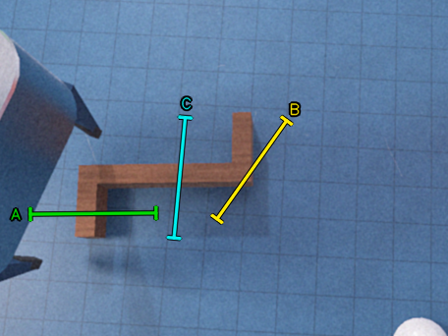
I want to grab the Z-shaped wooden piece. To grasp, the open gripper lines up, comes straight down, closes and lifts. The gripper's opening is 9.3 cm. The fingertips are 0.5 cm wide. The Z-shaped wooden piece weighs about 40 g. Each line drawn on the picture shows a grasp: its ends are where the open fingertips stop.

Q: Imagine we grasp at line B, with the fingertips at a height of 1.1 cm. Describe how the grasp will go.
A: It slips out as the fingers close.
